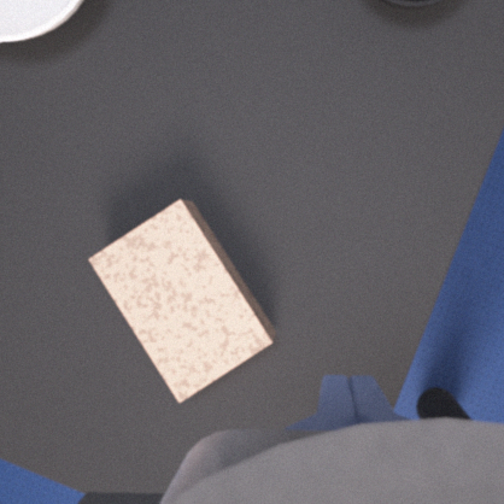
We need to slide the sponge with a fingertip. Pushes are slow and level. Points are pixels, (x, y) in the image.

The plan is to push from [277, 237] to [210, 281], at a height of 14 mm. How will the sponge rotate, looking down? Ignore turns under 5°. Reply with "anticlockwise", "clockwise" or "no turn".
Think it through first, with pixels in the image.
In the image, it goes mostly left.
The center of mass is at [186, 297].
The push's line passes through the center of mass.
Pushing left, through the center of mass, slides it with almost no turn.
Answer: no turn
